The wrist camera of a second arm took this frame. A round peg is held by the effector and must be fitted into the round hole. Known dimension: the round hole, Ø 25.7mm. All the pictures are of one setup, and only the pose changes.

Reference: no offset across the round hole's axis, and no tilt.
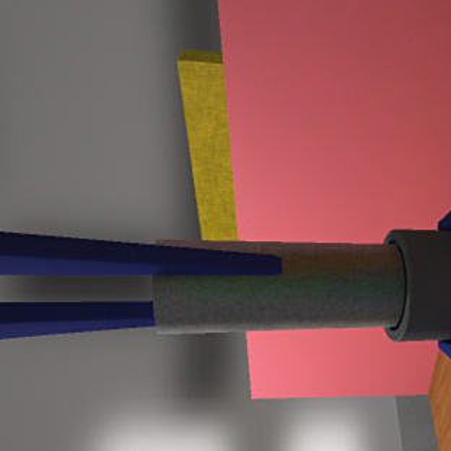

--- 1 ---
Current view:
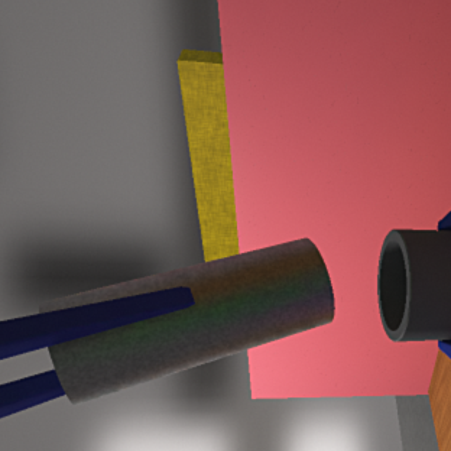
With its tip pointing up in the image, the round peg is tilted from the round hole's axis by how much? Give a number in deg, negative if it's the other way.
15
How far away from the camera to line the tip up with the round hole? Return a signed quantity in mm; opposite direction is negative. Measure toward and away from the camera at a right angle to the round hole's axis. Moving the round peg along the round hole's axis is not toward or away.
3
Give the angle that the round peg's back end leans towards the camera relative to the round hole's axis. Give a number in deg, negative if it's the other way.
8
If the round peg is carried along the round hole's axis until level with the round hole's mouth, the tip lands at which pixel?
[395, 280]

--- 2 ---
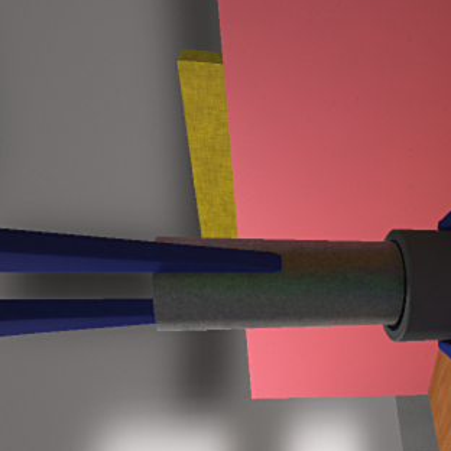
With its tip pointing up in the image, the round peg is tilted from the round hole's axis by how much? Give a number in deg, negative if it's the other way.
0
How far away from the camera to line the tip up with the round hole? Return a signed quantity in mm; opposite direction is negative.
0
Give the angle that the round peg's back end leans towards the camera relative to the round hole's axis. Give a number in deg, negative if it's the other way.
0
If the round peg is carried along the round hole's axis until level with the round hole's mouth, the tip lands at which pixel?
[391, 283]

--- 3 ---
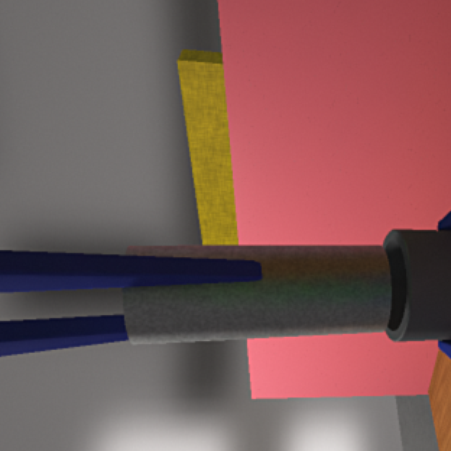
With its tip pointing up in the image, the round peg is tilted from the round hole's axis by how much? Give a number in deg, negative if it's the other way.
1
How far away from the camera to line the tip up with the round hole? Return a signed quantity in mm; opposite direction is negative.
6
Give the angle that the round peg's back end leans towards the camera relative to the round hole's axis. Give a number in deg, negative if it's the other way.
-2
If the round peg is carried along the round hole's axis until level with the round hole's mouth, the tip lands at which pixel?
[398, 288]

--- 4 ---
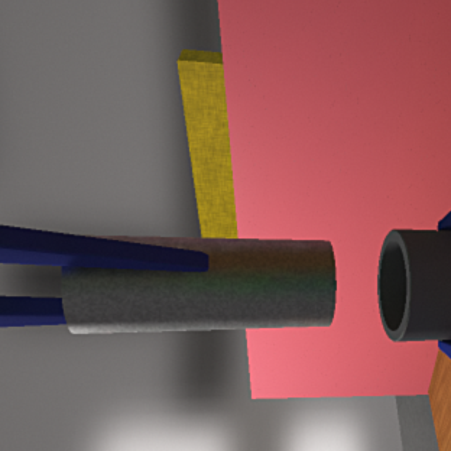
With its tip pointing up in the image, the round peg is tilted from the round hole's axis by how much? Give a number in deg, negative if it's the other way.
0
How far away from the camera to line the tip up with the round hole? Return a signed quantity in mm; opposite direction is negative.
0
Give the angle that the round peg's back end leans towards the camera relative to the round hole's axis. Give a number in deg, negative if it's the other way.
0
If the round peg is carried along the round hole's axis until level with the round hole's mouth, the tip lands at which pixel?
[391, 283]

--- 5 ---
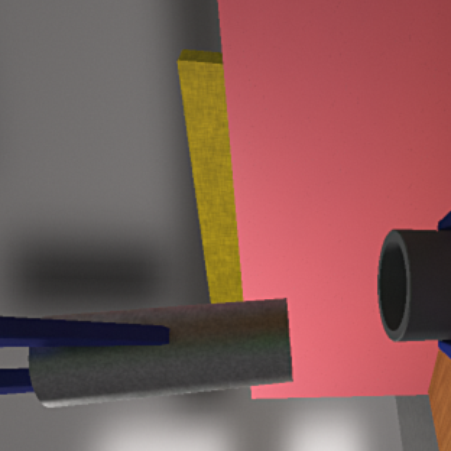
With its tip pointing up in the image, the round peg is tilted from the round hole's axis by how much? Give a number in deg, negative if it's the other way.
3
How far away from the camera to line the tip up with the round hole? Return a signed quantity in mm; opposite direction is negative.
-8
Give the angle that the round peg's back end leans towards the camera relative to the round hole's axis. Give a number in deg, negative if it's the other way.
-7
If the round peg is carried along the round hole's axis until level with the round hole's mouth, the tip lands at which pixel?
[385, 336]

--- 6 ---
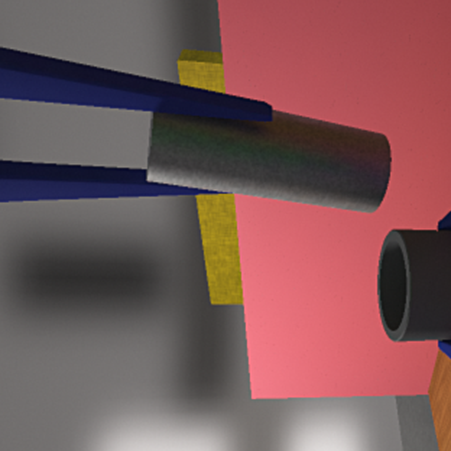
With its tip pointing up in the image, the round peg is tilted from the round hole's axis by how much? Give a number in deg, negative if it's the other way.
-5
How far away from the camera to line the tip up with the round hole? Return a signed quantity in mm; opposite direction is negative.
-13
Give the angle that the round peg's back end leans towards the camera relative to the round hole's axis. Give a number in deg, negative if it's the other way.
8
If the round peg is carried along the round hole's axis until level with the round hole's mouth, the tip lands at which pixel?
[381, 174]

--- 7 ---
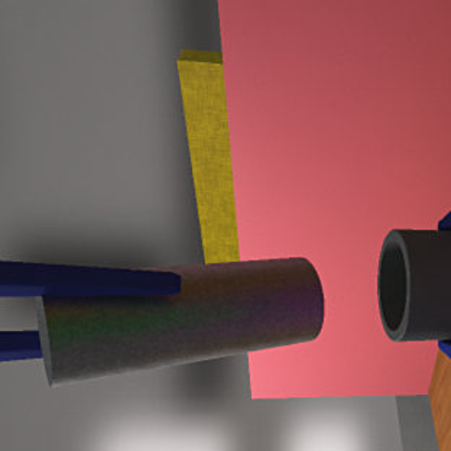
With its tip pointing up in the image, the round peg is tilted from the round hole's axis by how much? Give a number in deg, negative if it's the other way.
6
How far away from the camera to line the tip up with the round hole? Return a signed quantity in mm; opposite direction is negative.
-4
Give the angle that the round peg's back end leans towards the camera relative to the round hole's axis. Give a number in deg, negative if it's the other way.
18
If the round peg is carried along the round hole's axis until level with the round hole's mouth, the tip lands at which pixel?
[387, 298]
